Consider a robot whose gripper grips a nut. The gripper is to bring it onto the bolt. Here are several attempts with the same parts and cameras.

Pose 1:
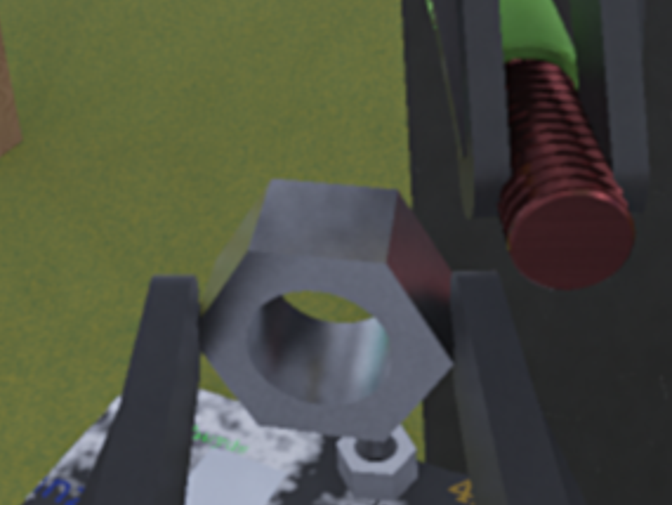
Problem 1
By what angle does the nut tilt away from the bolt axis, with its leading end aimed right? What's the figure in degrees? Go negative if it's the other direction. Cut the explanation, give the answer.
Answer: 10.5

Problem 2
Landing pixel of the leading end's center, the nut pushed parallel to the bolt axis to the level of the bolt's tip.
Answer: (334, 255)

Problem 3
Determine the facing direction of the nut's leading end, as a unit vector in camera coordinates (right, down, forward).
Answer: [0.19, -0.44, 0.88]

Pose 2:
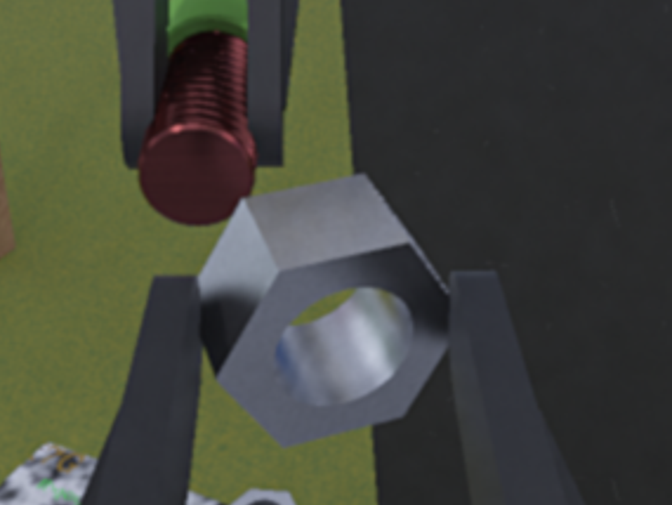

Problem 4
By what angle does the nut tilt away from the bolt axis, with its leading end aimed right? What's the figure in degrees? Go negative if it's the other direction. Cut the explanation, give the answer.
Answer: -19.6

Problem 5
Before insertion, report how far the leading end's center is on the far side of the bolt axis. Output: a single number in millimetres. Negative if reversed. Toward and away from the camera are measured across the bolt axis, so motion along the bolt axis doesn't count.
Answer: 3

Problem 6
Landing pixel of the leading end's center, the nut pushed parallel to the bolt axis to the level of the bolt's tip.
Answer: (304, 209)

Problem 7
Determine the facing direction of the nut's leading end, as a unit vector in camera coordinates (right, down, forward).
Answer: [-0.30, -0.42, 0.86]

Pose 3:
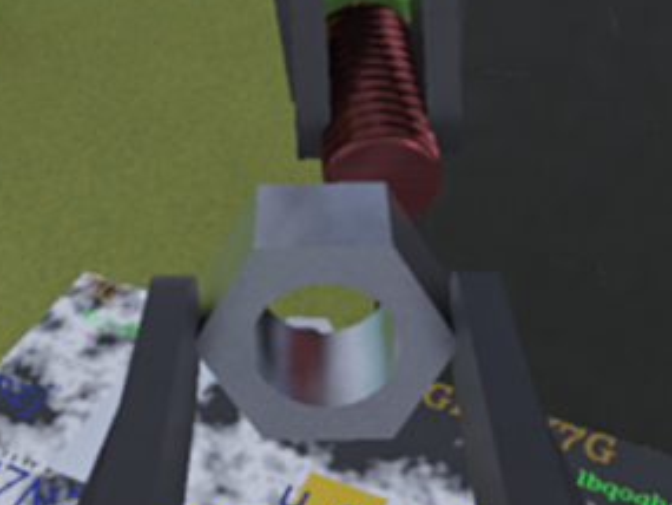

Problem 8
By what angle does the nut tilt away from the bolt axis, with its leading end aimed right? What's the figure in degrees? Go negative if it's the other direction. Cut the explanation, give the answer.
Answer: 1.2

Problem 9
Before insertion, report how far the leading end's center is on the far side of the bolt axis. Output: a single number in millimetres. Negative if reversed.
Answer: 2

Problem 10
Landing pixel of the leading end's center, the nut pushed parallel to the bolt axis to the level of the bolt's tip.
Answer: (318, 204)

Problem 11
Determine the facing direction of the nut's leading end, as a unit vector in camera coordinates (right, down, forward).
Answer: [0.03, -0.36, 0.93]

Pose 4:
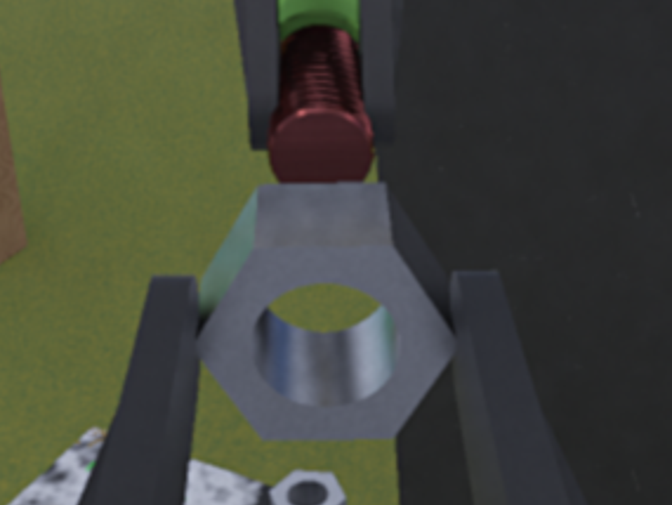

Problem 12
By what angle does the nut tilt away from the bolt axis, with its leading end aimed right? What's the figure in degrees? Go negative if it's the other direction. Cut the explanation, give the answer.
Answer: 0.0

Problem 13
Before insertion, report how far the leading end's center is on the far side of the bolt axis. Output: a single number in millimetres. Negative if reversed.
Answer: 0

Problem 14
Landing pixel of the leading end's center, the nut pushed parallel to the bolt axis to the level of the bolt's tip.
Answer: (320, 156)

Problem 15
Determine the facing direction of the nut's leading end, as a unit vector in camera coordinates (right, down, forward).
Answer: [0.03, -0.36, 0.93]

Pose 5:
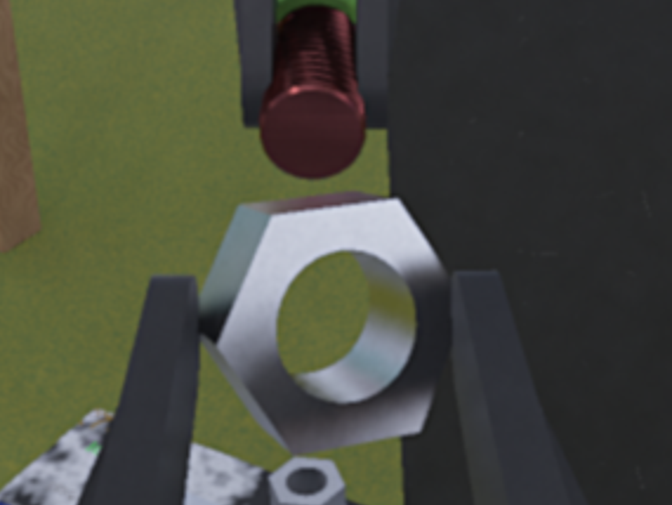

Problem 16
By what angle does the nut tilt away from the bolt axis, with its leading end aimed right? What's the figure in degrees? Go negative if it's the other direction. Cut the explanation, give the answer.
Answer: -19.5

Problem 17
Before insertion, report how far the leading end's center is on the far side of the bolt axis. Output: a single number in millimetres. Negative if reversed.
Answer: 6

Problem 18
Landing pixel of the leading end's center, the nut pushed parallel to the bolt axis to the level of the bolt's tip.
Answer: (311, 171)

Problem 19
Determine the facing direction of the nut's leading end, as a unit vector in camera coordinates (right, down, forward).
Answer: [-0.30, 0.08, 0.95]

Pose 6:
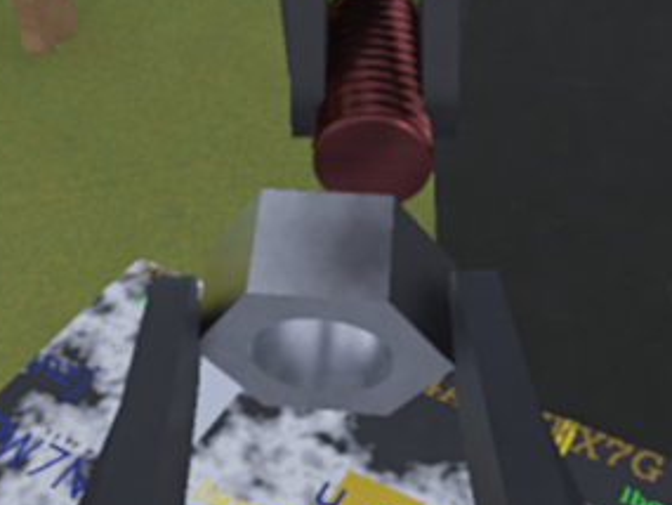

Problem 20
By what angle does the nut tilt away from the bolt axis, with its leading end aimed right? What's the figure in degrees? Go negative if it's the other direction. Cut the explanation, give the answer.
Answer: 3.1

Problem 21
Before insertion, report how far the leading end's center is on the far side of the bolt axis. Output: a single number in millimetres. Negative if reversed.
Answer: 4

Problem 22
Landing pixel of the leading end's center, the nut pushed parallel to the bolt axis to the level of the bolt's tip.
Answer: (333, 185)

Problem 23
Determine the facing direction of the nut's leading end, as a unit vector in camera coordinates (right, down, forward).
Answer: [0.12, -0.71, 0.70]

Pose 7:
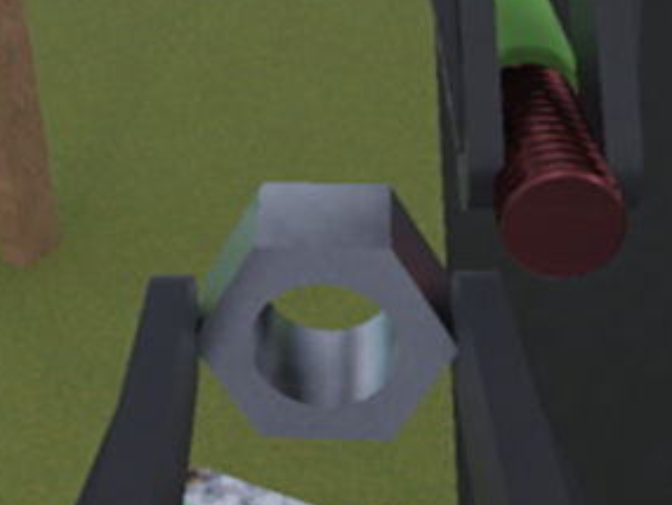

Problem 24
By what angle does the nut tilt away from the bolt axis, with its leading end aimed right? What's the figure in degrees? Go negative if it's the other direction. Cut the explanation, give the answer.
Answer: 2.0

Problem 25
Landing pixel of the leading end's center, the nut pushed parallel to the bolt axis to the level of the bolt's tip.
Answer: (328, 249)

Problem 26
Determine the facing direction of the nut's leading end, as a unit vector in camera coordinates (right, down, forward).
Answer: [0.09, -0.37, 0.93]
